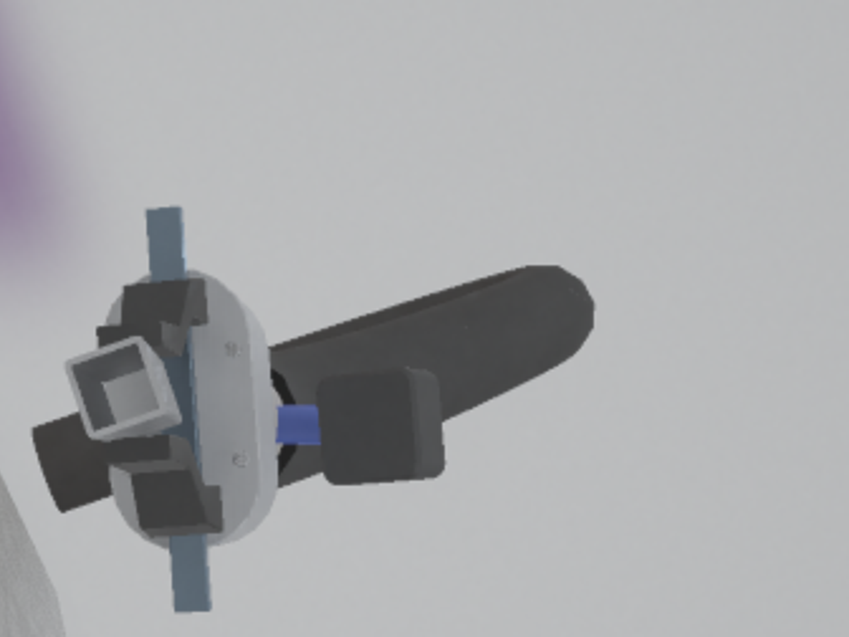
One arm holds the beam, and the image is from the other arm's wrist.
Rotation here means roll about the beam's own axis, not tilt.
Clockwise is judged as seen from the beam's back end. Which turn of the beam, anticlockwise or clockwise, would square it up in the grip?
anticlockwise
